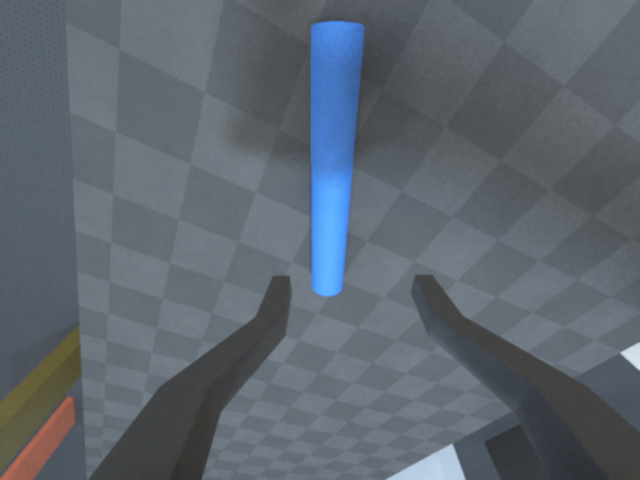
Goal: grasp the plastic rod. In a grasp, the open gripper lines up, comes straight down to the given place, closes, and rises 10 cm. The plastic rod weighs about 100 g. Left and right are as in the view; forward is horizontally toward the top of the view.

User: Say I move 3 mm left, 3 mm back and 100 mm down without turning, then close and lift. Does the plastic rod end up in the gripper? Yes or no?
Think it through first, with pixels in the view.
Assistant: Open fingertips: [302, 193] and [365, 192]
Their height above the table: 16 mm
Way in: clear.
The fingers overlap it by 13 mm from their tips.
Width at the pads: 27 mm
Once gripped, the pads press on it about 5° from head-on.
Weight: about 100 g
Center of mass: [331, 190], 2 mm horizontally from the middle of where it's gripped
The pads can hold that.
Answer: Yes

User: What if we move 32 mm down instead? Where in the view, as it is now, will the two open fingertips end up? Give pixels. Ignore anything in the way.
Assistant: [298, 239] and [391, 239]

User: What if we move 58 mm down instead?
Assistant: [301, 216] and [381, 215]
